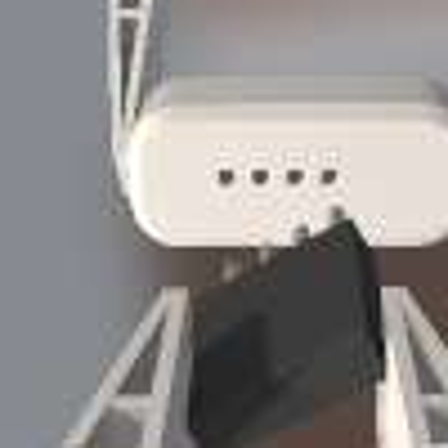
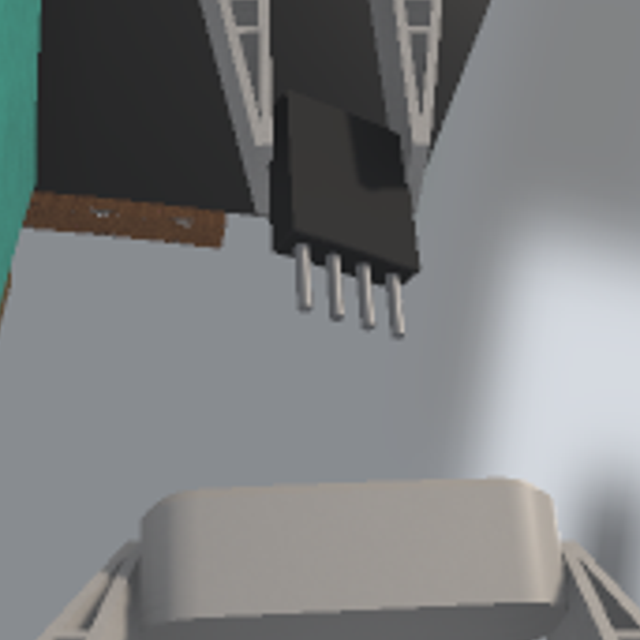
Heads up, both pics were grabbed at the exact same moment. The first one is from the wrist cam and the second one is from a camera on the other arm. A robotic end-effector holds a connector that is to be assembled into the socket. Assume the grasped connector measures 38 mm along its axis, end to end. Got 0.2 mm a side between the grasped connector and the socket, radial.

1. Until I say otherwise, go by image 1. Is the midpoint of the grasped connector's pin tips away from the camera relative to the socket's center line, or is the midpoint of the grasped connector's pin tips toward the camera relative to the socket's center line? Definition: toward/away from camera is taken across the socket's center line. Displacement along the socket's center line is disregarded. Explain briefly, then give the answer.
Image 1: tip at [284, 240], socket at [278, 177]
Image 2: tip at [353, 322], socket at [372, 509]
Let g be the gap along the axis, d the offset away from image 1's camera, and s the offset to the right in image 1
s ≈ 0.8 mm
In image 1 it looks 8.1 mm out along the axis: 0.36 g + 0.93 d - 0.01 s = 8.1
In image 2 it looks 25.8 mm out along the axis: 0.93 g - 0.37 d + 0.04 s = 25.8
Solving: g = 27.0 mm, d = -1.7 mm
Answer: Toward
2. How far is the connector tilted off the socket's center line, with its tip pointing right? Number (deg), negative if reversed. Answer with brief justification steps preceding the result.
Tip at [284, 240]
30 mm back along its center line: [285, 358]
If it were straight, that would be at [285, 358]
The difference has a component of 0.0 px left
At about 9.48 px/mm, that's 0.0 / 9.48 = 0.0 mm
Its rear end leans asin(0.0 / 30) = 0° that way
Answer: 0
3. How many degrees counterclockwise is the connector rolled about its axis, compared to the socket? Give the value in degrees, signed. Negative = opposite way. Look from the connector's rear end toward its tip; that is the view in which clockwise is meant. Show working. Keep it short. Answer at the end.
Across its tip, its midline runs from [227, 270] to [342, 210]
Matched to the socket, that would run from [218, 241] to [350, 240]
So it's rolled about 30° counterclockwise
Answer: 30
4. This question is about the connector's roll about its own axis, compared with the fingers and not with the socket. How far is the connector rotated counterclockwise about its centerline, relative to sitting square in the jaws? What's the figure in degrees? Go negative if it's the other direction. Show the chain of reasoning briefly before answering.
Across its tip, its midline runs from [227, 270] to [342, 210]
Square in the fingers, that would run from [218, 241] to [350, 240]
So it's rolled about 30° counterclockwise
Answer: 30
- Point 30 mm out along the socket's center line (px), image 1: [278, 264]
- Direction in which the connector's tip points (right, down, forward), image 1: [-0.02, -0.50, 0.87]
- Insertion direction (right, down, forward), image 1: [-0.02, -0.50, 0.87]
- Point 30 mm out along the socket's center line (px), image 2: [356, 311]
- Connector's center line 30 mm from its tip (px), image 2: [339, 160]
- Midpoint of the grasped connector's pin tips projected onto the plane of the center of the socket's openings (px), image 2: [367, 504]
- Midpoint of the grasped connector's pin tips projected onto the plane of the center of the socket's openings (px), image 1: [283, 165]
